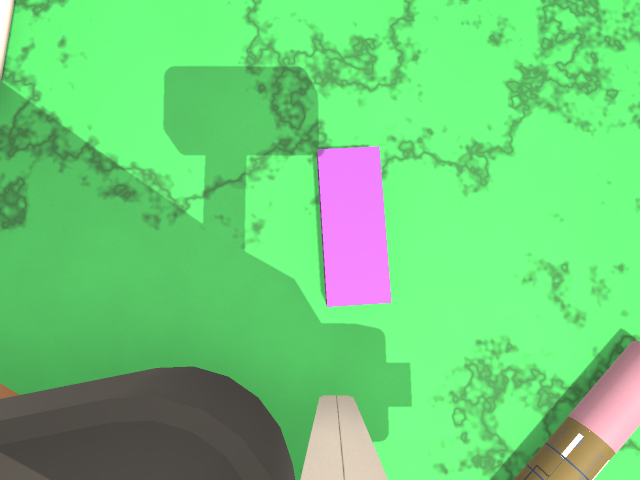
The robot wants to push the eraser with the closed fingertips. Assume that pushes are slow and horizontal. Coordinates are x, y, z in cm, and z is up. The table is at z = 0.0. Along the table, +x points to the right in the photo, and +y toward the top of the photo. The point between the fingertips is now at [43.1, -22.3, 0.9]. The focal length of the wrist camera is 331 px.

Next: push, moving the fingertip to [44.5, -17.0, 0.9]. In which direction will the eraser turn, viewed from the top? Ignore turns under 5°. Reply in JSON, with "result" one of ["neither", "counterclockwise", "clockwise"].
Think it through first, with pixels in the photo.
The push goes from [335, 402] to [373, 259].
In the photo, it goes mostly up.
The center of mass is at [351, 226].
The push's line passes right of the center of mass.
Pushing up, right of the center of mass, turns it counterclockwise.
Answer: {"result": "counterclockwise"}
